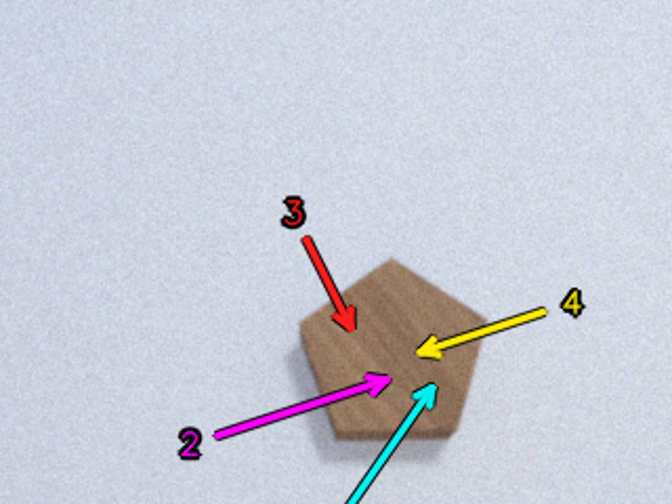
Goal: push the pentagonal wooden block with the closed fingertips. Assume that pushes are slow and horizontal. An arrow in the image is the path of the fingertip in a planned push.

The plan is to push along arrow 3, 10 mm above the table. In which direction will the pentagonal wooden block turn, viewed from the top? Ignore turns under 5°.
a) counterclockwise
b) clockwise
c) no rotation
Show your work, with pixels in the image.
The push goes from [306, 239] to [350, 327].
In the image, it goes mostly down.
The center of mass is at [391, 358].
The push's line passes left of the center of mass.
Pushing down, left of the center of mass, turns it counterclockwise.
Answer: a
